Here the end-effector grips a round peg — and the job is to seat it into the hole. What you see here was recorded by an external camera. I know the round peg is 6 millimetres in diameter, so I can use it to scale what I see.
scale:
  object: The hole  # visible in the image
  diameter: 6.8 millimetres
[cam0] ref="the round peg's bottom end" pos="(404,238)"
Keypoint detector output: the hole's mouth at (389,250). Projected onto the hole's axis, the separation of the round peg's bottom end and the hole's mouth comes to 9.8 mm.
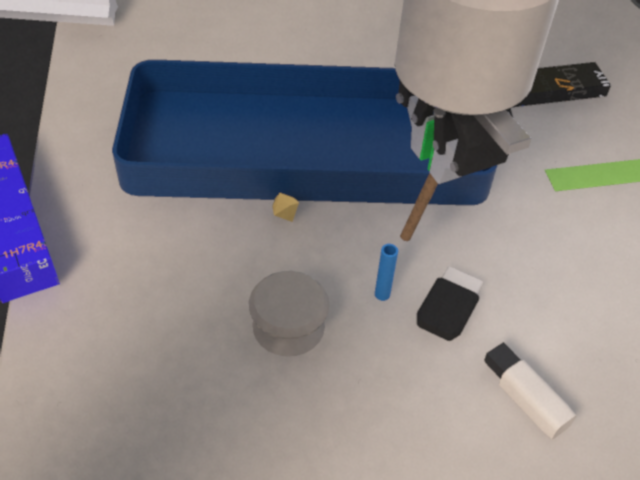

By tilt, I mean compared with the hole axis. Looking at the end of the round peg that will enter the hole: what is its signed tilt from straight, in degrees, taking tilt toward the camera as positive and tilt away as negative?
7°
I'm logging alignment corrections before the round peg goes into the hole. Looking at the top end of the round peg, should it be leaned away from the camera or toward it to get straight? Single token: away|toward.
toward
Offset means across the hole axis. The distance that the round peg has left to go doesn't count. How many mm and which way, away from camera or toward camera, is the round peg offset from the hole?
1.8 mm away from the camera.
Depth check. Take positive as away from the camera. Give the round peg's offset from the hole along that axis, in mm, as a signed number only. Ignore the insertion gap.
+1.8
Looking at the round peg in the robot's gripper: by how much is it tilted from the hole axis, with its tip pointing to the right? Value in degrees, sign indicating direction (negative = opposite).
-11
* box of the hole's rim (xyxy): [383, 245, 396, 255]
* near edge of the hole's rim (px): (388,255)
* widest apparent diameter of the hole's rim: 13 px
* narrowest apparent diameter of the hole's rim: 10 px
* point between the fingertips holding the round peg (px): (443,159)
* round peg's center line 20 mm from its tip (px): (417,211)
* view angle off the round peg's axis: 49°
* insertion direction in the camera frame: [-0.05, 0.64, 0.77]
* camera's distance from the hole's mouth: 43.4 cm
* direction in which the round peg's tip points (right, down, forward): [-0.27, 0.68, 0.69]
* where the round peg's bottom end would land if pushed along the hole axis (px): (402,249)
